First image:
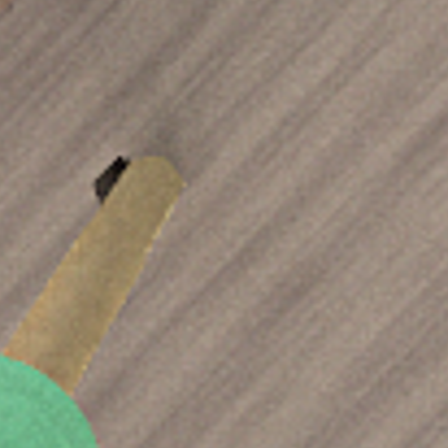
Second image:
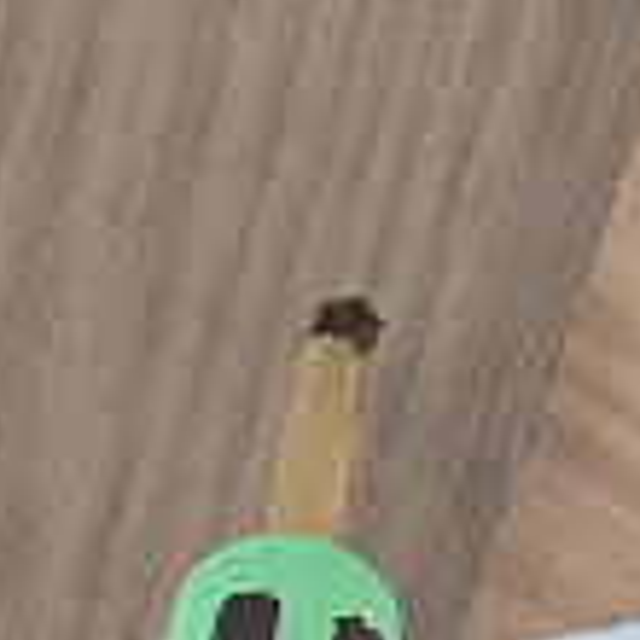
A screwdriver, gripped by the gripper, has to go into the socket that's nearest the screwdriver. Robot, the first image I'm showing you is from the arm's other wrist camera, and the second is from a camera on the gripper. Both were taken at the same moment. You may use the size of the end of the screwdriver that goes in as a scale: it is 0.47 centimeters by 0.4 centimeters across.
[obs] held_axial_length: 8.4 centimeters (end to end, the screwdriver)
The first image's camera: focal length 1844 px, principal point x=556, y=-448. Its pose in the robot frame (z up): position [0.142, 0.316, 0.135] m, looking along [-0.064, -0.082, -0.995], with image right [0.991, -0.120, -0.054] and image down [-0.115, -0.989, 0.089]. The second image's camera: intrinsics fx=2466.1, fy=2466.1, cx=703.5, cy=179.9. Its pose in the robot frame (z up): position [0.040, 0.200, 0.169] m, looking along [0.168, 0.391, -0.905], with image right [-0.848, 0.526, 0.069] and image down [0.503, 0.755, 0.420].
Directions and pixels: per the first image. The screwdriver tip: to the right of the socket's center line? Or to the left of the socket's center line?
Right

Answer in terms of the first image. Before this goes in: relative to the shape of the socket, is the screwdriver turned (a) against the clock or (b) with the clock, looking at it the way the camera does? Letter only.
a

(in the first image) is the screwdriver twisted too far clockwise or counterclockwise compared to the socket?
counterclockwise

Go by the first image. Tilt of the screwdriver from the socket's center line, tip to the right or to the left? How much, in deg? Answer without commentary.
0.0 deg

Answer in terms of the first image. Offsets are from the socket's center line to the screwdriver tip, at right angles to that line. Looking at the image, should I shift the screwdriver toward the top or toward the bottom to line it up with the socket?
Shift it toward the bottom of the image.

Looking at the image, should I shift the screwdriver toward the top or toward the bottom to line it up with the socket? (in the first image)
Shift it toward the bottom of the image.
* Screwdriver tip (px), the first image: x=153, y=182
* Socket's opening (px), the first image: x=129, y=191
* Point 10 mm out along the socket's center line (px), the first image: x=85, y=257
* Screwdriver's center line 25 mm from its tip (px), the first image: x=34, y=376
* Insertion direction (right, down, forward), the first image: [0.05, -0.09, 0.99]
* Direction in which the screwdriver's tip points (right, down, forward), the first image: [0.06, -0.11, 0.99]
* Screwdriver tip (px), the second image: x=329, y=359
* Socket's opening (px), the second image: x=347, y=328
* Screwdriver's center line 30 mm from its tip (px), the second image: x=292, y=590
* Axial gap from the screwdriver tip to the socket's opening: 1.1 mm
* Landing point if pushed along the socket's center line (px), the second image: x=330, y=352
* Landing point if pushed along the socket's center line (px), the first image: x=157, y=176

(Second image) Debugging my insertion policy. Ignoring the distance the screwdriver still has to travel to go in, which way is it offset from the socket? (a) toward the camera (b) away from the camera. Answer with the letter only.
b

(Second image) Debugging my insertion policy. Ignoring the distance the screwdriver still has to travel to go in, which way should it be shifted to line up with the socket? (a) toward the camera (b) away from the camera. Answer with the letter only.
a

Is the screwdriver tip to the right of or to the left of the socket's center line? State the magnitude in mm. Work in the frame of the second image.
Left, 1.0 mm

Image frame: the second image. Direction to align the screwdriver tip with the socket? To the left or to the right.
Right
